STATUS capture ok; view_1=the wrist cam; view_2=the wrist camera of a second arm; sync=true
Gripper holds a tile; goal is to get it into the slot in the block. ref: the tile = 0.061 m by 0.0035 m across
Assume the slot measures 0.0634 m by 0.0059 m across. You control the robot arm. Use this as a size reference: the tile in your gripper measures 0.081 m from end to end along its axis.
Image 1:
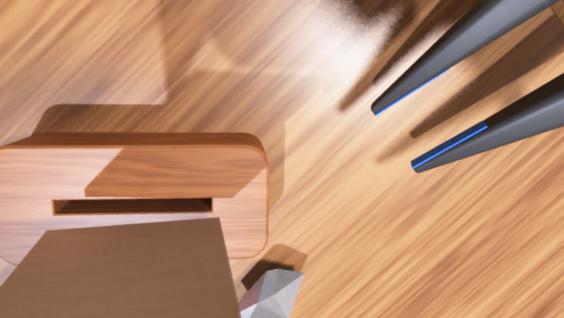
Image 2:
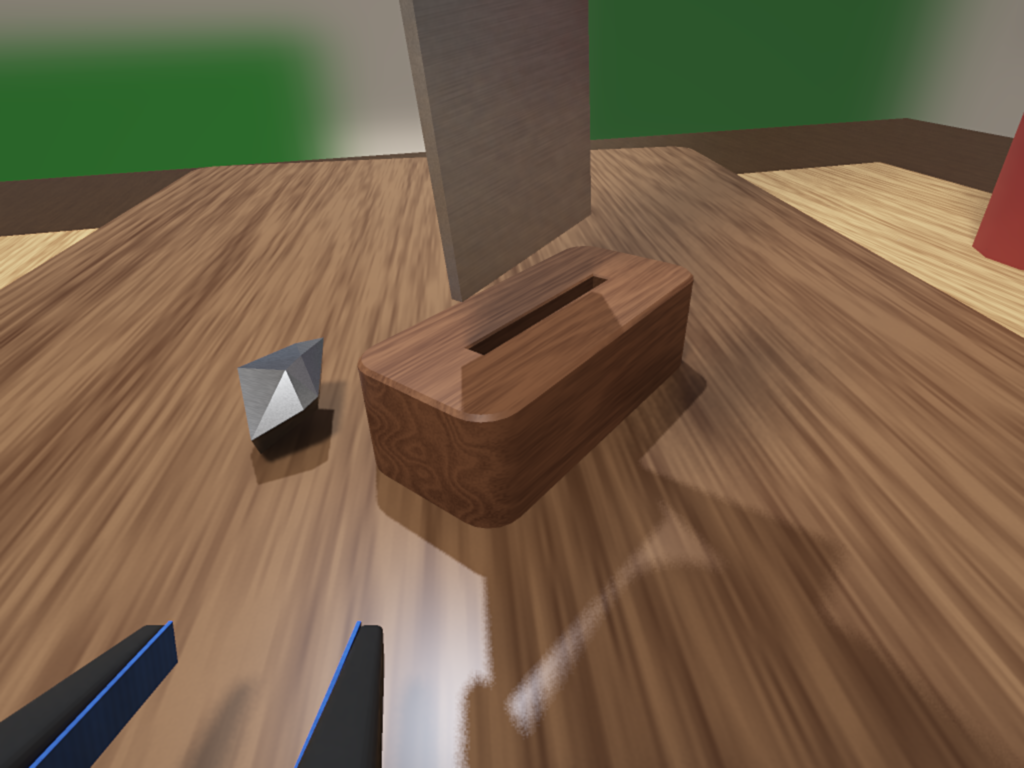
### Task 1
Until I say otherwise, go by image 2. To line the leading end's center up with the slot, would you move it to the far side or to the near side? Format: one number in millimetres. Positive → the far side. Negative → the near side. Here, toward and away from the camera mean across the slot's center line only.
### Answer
3
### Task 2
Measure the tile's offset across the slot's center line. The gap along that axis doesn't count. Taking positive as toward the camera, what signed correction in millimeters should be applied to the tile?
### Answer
-3 mm
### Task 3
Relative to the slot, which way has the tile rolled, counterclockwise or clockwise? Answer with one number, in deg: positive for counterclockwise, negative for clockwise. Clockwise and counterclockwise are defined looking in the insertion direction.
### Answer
1
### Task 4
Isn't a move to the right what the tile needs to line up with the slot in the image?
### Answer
Yes
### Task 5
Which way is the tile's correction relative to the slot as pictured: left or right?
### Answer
Right
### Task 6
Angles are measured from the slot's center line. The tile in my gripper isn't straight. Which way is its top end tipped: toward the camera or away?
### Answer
Toward the camera.
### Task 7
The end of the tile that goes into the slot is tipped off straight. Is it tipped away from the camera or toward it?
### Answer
away
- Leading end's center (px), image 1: [137, 227]
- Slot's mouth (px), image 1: [134, 206]
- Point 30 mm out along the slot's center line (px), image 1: [113, 234]
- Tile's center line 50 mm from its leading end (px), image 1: [115, 299]
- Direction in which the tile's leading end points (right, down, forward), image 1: [-0.22, -0.20, 0.95]
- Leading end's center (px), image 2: [528, 252]
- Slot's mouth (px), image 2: [545, 309]
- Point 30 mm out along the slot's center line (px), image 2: [546, 208]
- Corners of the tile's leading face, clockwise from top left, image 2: [451, 299], [581, 213], [591, 214], [462, 303]
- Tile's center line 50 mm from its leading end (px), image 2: [512, 50]
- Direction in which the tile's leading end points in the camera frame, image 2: [0.09, 0.79, 0.60]
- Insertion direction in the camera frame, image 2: [0.02, 0.85, 0.53]
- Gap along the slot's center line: 19 mm
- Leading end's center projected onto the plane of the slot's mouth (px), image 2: [529, 313]
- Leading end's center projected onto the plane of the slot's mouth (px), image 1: [147, 210]
